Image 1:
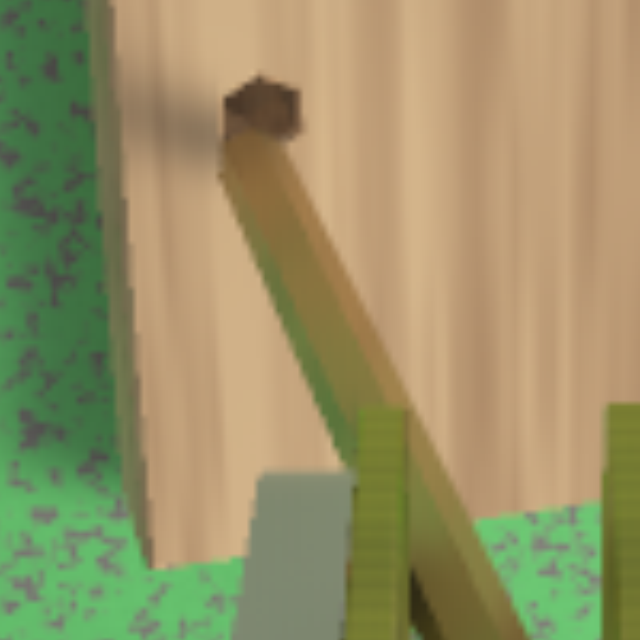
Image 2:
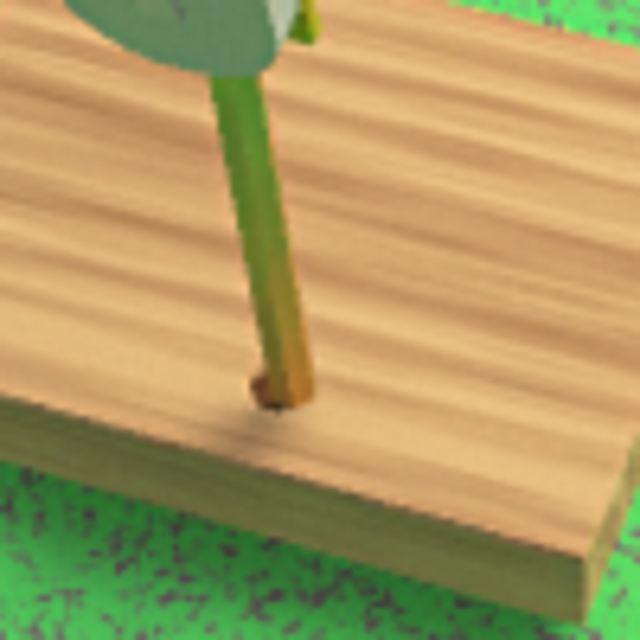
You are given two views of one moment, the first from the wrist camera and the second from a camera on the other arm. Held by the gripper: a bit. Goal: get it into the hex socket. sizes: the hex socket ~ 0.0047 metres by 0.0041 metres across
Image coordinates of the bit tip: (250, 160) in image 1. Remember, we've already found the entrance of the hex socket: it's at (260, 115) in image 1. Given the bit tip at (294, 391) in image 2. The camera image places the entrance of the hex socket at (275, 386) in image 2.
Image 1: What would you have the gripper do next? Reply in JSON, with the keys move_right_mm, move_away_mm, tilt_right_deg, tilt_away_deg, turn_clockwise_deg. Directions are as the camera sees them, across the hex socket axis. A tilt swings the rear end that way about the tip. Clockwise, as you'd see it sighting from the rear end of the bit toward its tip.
{"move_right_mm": 1.5, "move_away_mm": -1.6, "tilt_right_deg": 0, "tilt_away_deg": 4, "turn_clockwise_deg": -10}
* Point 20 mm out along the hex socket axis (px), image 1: (339, 280)
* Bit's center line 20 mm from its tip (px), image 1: (320, 310)
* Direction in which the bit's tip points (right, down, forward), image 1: [-0.27, -0.43, 0.86]
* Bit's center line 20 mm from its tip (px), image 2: (263, 228)
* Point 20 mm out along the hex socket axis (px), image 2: (260, 223)
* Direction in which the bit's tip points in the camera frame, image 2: [0.06, 0.68, 0.73]
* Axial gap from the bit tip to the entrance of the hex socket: 1.2 mm
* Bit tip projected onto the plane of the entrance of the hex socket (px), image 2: (295, 401)
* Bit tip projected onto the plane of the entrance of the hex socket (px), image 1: (246, 151)

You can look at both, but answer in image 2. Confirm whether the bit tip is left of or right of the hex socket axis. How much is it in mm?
Right, 1.5 mm

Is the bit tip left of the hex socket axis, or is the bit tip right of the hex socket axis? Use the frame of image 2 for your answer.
Right
